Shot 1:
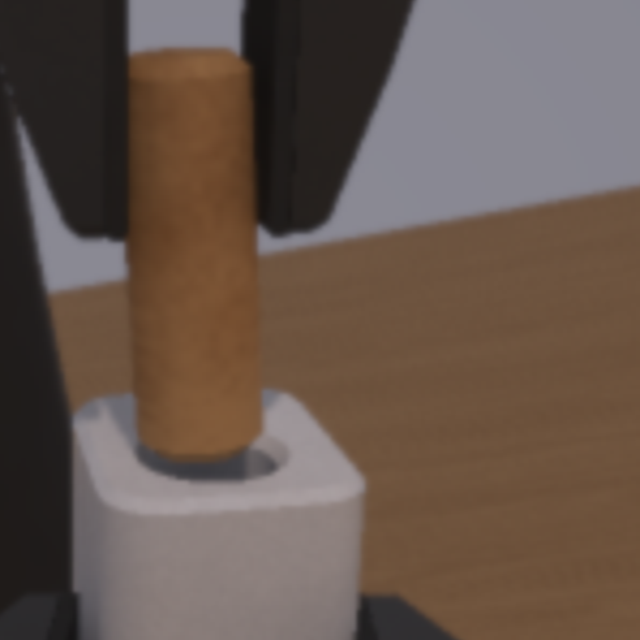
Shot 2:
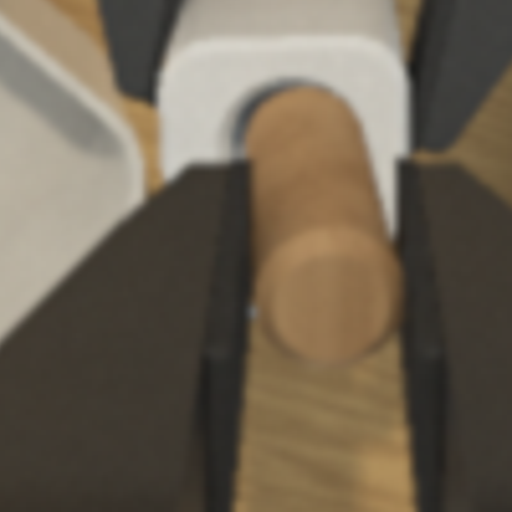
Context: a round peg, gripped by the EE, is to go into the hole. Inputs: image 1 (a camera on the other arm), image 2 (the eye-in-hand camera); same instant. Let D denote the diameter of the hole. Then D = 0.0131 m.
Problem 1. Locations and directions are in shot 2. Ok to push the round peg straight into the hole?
No. Swing the round peg's back end 4 deg to the left, pivoting on its tip. Move the round peg 1.4 mm to the left and 1.4 mm further from the camera. Then push it straight in.
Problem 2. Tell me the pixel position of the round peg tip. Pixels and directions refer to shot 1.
(200, 444)
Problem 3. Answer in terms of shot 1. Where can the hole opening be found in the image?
(212, 452)
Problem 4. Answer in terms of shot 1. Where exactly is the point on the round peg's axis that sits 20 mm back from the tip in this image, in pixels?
(191, 249)
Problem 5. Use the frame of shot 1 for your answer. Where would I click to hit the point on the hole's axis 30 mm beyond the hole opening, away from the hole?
(218, 155)
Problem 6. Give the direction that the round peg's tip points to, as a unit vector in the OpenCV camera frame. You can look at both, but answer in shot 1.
[0.04, 0.95, 0.30]
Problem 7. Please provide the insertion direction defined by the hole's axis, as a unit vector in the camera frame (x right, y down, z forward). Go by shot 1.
[-0.02, 0.96, 0.28]
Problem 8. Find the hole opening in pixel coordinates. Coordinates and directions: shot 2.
(291, 147)
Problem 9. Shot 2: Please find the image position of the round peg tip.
(304, 140)
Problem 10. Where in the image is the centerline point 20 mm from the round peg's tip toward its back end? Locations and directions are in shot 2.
(317, 217)
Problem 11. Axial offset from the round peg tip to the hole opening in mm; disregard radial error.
1.4 mm
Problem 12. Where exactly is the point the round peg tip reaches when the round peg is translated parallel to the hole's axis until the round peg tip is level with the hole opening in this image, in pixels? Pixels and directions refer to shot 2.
(304, 135)
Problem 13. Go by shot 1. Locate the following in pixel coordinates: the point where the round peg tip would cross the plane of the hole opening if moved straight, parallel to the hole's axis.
(200, 458)
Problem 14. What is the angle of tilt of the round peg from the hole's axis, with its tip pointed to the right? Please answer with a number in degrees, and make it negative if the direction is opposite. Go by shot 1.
+4
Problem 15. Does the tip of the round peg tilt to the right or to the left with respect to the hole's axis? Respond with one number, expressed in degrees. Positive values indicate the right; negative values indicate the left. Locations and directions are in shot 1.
+4
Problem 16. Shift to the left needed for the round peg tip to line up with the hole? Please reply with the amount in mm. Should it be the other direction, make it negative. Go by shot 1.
-1.2
